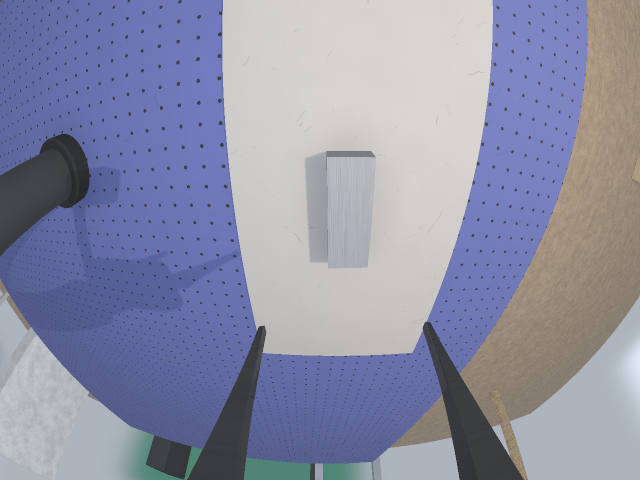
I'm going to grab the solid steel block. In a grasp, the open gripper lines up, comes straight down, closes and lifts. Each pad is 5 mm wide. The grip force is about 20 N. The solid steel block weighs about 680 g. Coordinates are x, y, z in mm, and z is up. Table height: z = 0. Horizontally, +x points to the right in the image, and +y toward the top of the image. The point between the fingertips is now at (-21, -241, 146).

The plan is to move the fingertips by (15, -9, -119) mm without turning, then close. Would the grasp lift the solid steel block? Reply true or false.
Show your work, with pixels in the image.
Open fingertips: (309, 222) and (396, 222)
Their height above the table: 27 mm
Way in: clear.
Between the pads: nothing. They close 6 mm short of it.
Answer: false

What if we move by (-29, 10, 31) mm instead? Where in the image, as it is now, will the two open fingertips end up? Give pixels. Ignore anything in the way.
(179, 366) and (377, 377)

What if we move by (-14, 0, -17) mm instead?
(244, 302) and (388, 301)

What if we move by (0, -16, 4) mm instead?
(269, 355) and (417, 351)

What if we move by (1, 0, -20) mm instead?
(273, 298) and (415, 296)

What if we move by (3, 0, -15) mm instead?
(275, 305) and (420, 302)

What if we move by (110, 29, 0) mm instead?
(505, 277) and (588, 267)

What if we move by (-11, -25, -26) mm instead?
(260, 319) and (384, 319)

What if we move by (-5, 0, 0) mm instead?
(255, 328) and (414, 325)
